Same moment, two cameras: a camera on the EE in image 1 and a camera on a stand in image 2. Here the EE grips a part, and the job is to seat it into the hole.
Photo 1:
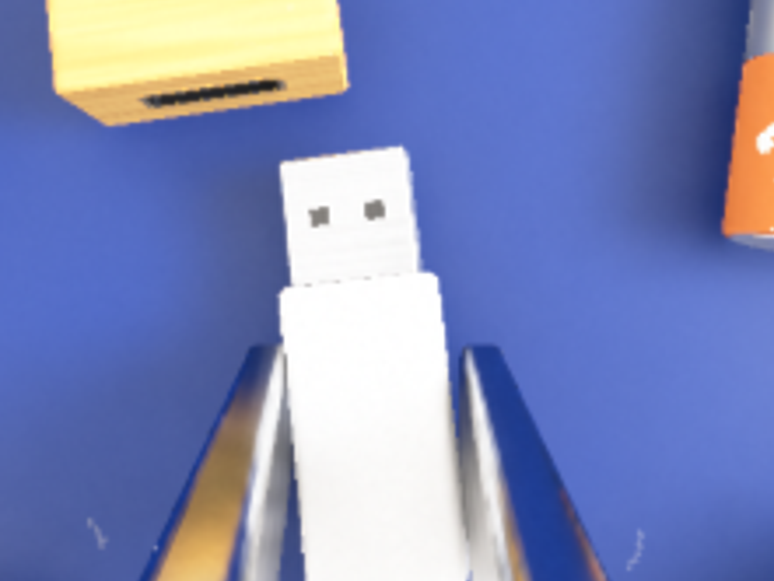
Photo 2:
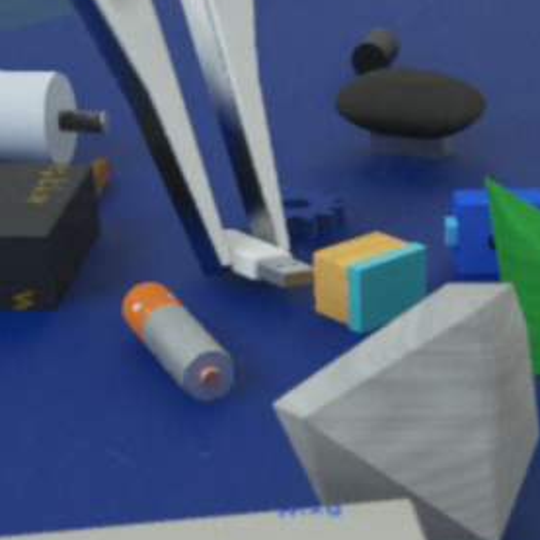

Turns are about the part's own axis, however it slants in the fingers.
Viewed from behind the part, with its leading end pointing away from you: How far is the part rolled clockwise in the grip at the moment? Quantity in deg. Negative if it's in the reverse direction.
-9
